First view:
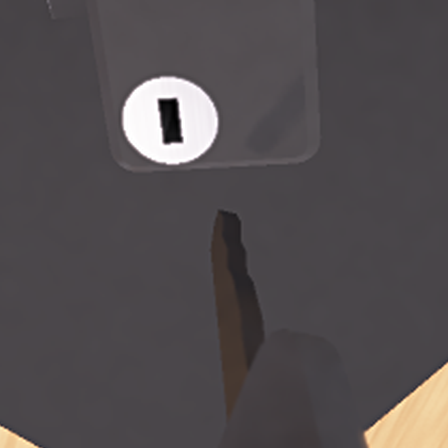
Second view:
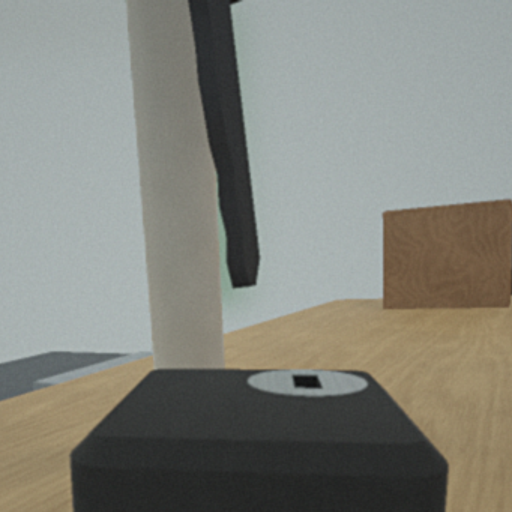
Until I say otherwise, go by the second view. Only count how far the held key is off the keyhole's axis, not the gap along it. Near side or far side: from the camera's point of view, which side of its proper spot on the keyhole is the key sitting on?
Far side
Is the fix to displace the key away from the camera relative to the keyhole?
No
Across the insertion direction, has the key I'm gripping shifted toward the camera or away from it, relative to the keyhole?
It has shifted away from the camera.
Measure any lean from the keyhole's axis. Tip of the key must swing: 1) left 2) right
1
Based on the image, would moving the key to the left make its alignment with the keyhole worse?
Yes
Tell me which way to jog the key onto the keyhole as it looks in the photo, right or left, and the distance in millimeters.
Right, 7 millimeters
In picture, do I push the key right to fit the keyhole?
Yes
